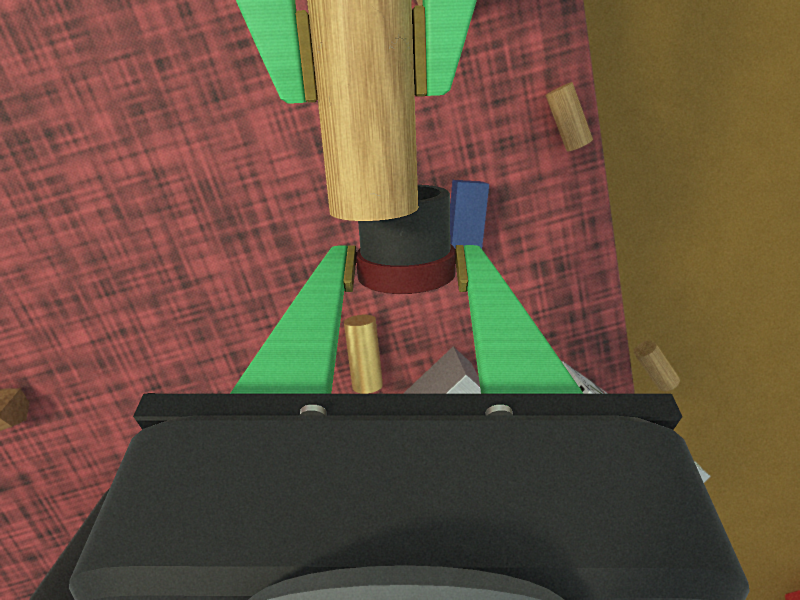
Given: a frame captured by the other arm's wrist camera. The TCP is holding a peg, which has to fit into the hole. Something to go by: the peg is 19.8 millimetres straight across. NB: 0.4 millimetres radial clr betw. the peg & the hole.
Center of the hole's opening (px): (402, 193)
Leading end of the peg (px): (374, 209)
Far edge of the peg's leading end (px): (374, 199)
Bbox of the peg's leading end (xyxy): [330, 199, 418, 220]
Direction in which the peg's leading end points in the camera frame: [0.05, 0.91, 0.40]
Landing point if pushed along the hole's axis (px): (374, 219)
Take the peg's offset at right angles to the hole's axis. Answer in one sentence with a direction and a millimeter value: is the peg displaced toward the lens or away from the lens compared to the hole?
It is displaced 26.1 mm toward the lens.
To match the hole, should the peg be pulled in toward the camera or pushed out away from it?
Pushed out
